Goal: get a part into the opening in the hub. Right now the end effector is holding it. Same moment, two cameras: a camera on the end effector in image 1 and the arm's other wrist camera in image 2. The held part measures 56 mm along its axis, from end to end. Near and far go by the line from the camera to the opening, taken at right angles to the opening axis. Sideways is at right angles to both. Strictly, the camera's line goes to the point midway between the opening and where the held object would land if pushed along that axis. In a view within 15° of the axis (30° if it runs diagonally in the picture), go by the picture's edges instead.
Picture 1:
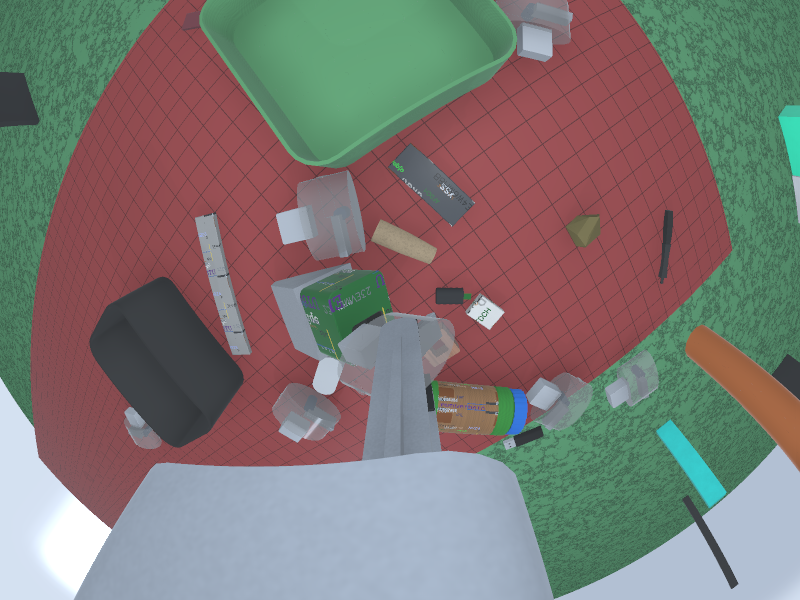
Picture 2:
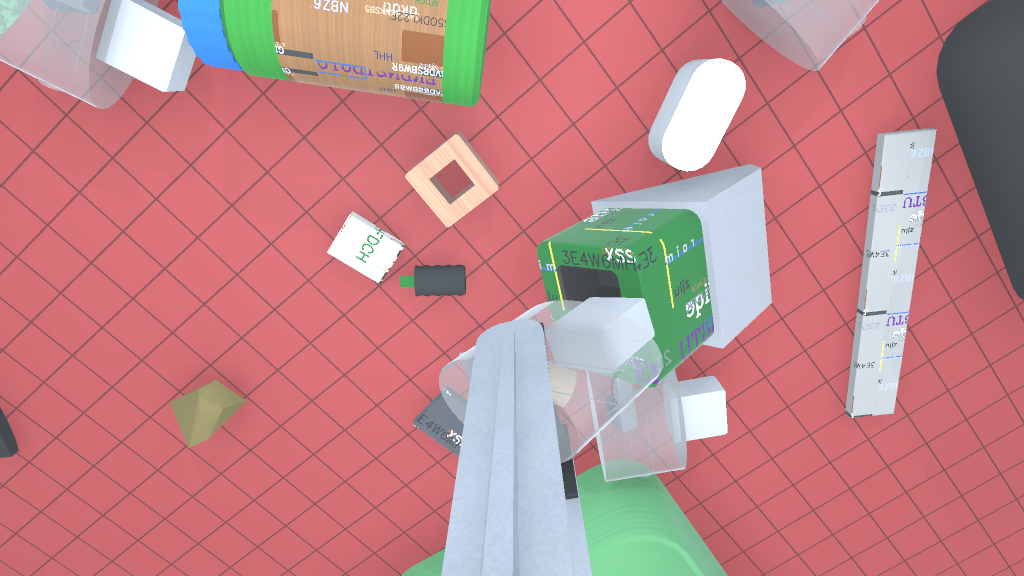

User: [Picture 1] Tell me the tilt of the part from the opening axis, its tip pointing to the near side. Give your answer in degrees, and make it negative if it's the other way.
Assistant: -1
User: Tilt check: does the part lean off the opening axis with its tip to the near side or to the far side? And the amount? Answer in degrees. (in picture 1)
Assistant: 1 degree to the far side
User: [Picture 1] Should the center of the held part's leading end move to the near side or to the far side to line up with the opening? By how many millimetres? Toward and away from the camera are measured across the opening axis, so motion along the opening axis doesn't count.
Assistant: 16 mm to the far side
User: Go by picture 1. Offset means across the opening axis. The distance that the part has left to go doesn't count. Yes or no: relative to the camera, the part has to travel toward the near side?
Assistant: No
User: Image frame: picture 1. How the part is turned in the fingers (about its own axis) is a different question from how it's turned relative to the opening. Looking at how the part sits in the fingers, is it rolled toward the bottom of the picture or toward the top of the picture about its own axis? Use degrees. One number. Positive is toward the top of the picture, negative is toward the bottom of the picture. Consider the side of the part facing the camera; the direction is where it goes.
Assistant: -7
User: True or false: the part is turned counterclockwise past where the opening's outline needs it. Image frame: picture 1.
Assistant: True
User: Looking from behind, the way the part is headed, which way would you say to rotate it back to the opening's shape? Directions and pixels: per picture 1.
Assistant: Clockwise.
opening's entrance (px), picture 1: x=370, y=330
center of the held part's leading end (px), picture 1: x=354, y=341
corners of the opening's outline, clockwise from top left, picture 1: x=352, y=328, x=381, y=310, x=387, y=331, x=359, y=350
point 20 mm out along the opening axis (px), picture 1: x=391, y=335
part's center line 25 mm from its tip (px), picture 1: x=380, y=349
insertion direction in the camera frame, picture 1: [-0.70, -0.09, 0.70]
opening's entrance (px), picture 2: x=589, y=291
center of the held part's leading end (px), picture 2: x=622, y=314
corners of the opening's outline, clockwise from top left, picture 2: x=557, y=266, x=615, y=273, x=623, y=317, x=566, y=307
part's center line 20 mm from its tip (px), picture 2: x=584, y=344
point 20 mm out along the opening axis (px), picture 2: x=551, y=315
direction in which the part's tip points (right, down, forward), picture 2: [0.70, -0.43, 0.57]
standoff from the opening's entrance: 7 mm
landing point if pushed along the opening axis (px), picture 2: x=634, y=306
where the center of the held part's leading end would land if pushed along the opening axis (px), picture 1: x=347, y=339
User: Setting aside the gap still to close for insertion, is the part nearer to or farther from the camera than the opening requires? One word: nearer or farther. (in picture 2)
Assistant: nearer
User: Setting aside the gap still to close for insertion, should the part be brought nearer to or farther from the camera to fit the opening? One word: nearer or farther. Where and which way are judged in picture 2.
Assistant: farther
